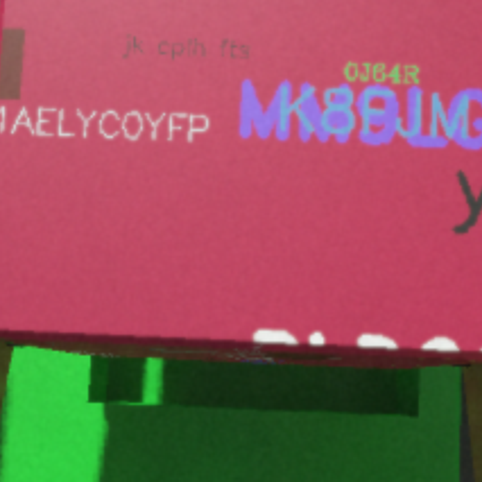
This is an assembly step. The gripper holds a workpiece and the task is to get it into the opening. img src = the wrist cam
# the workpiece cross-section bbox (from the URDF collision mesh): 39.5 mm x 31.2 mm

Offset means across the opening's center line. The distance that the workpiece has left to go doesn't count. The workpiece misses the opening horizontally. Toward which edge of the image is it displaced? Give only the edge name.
left

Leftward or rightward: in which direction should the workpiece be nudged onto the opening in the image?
Rightward

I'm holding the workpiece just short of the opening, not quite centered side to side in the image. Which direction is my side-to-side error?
Leftward.

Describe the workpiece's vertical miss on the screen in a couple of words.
Too far up

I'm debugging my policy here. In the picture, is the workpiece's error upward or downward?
Upward

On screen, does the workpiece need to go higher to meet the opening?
No
